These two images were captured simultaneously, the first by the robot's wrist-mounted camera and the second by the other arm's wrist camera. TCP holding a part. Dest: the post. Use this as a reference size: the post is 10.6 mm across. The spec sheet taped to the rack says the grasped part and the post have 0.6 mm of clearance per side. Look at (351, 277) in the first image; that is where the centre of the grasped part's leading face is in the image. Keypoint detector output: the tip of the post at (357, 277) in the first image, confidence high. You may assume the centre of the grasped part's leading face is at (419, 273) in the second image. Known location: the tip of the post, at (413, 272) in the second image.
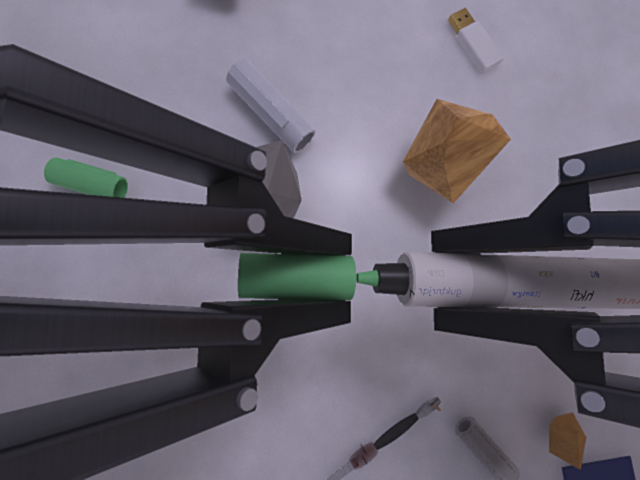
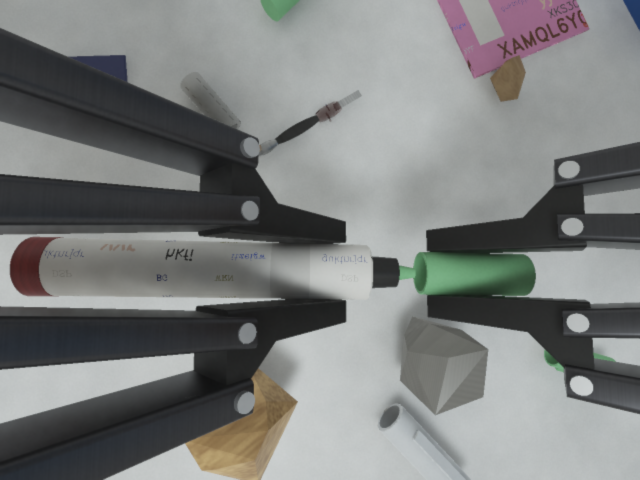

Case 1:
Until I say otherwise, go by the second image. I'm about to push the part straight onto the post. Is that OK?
Yes. It's lined up and straight, so push it straight on.
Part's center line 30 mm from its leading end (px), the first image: (256, 275)
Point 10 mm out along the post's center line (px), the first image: (326, 277)
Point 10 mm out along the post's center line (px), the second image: (443, 273)
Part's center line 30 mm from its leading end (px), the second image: (507, 274)
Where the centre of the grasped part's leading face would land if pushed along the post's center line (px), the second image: (413, 272)
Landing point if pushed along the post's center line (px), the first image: (357, 277)
